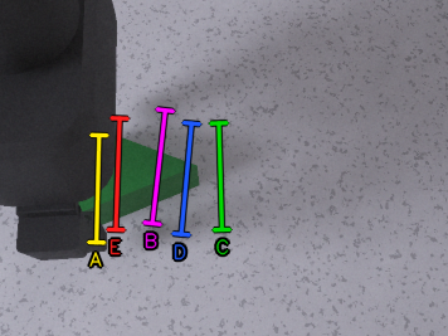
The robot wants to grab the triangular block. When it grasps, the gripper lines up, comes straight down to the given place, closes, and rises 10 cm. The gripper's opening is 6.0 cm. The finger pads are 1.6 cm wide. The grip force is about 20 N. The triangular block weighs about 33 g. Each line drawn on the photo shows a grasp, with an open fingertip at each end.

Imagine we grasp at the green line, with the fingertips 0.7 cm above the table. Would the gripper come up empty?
Yes
